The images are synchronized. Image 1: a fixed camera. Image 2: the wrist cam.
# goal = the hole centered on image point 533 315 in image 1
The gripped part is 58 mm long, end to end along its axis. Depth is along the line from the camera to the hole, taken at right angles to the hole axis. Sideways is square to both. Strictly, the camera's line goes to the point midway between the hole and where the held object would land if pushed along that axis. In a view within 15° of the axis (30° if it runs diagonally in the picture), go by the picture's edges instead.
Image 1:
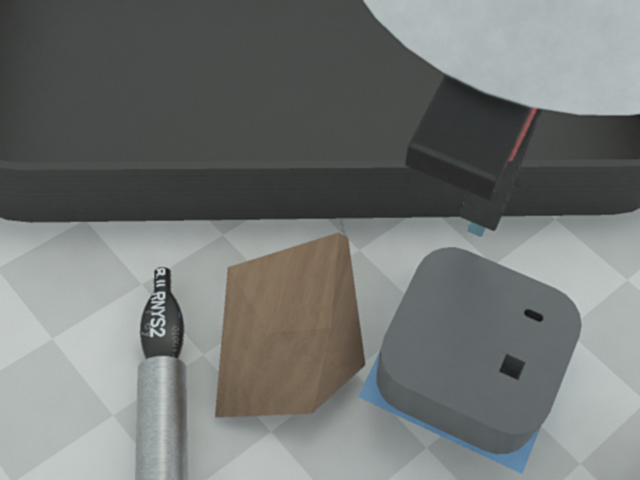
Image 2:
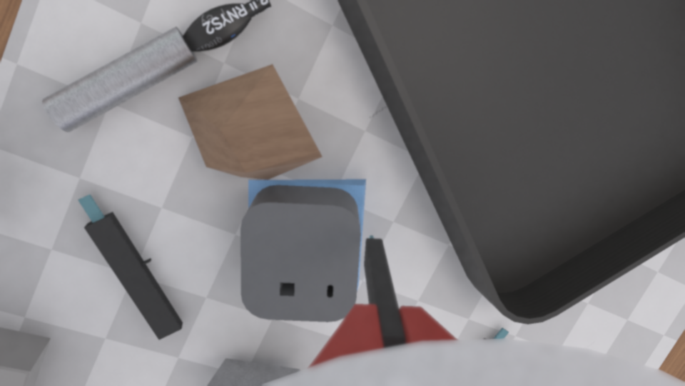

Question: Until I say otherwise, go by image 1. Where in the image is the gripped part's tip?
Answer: (475, 231)
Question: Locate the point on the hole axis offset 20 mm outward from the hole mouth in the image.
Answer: (552, 283)
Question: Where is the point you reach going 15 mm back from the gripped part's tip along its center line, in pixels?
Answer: (484, 203)
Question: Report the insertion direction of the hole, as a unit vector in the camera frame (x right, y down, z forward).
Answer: [-0.01, 0.43, 0.90]
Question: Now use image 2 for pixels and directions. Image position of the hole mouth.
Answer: (330, 291)
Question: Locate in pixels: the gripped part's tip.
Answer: (371, 241)
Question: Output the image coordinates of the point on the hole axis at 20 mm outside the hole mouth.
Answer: (329, 324)
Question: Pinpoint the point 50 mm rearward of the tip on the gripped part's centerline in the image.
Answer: (387, 333)
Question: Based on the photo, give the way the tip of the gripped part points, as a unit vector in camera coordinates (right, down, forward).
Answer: [-0.01, -0.27, 0.96]
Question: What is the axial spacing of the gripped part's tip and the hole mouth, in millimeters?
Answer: 5.1 mm
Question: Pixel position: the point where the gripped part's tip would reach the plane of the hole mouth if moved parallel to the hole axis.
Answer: (370, 235)
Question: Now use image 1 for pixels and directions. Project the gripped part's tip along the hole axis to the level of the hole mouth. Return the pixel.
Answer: (472, 240)
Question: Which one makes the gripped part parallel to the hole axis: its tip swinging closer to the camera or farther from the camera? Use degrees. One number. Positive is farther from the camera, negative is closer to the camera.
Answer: 0
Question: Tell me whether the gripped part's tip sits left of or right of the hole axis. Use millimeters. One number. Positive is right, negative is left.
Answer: -20.8
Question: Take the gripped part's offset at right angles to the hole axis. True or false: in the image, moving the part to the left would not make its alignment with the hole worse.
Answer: False
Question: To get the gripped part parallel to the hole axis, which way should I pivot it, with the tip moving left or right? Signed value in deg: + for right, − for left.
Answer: 0
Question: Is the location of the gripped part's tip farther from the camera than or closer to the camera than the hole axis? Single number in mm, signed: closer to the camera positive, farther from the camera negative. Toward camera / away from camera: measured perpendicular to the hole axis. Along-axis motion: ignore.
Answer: -11.9
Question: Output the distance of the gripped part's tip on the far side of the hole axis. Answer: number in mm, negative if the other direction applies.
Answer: 11.9
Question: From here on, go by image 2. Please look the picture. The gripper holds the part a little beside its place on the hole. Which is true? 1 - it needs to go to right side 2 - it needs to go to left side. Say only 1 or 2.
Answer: 2
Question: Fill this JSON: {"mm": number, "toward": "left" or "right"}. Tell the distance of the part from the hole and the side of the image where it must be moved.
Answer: {"mm": 14.2, "toward": "left"}
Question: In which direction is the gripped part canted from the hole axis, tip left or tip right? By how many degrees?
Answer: 0°
